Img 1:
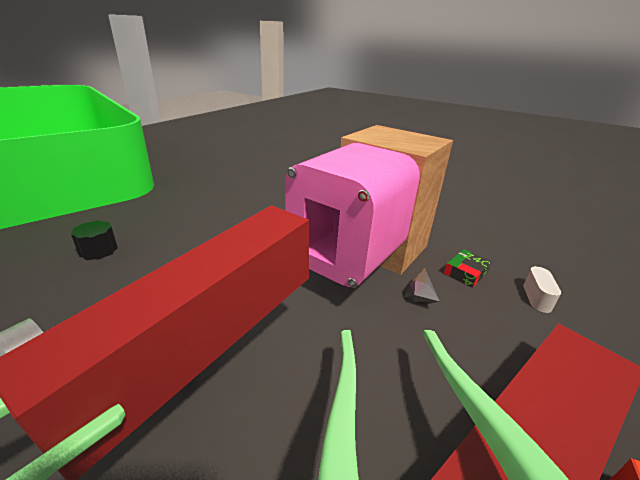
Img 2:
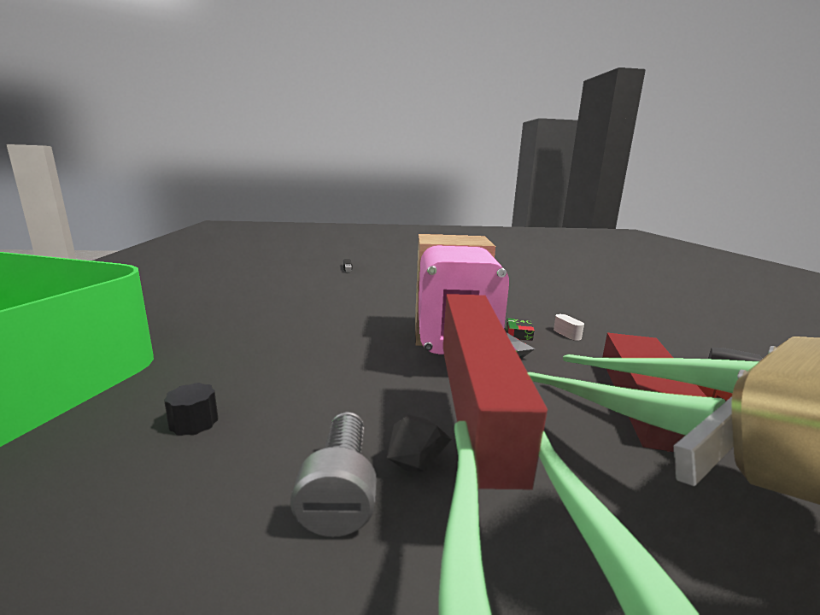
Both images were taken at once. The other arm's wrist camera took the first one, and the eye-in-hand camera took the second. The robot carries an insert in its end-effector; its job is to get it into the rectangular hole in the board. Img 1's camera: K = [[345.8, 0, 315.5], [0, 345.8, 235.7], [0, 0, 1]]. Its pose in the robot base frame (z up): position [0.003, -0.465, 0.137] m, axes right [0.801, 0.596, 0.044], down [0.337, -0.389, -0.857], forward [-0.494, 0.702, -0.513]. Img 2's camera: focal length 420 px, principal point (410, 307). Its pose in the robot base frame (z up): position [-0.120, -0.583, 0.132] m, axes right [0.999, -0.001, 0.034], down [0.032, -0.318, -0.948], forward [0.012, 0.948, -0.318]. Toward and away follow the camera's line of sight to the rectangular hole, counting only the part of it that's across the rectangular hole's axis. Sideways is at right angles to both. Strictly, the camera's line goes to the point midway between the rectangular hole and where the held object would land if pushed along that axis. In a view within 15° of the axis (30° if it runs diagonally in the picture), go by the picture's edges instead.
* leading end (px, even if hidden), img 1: (291, 242)
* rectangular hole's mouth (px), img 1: (320, 232)
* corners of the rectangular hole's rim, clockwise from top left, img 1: (304, 197), (340, 210), (335, 266), (302, 251)
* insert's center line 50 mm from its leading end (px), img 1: (207, 301)
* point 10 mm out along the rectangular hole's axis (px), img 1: (308, 239)
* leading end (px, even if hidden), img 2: (463, 321)
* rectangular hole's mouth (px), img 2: (459, 315)
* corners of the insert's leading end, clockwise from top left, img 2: (447, 294), (484, 295), (478, 346), (443, 346)
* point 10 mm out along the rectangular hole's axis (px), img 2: (461, 321)
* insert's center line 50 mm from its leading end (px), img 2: (478, 364)
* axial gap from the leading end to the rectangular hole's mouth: 22.6 mm
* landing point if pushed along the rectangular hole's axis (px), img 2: (459, 308)
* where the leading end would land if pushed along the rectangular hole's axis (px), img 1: (319, 224)
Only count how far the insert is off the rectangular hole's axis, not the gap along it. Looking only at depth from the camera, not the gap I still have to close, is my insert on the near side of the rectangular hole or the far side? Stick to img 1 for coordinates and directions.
It's on the near side.
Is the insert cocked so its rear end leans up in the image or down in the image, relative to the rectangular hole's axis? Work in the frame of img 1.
down
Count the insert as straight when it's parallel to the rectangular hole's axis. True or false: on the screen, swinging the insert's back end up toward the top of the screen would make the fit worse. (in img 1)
False
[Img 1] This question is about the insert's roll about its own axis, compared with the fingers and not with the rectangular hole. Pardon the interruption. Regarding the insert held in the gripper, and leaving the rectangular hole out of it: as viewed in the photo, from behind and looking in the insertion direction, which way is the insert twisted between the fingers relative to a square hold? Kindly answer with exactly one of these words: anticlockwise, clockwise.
clockwise
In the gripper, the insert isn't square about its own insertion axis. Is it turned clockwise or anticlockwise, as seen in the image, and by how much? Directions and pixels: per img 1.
clockwise, 2.4°
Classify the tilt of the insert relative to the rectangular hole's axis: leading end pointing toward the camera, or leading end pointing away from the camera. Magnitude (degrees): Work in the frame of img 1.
toward, 1.3 deg
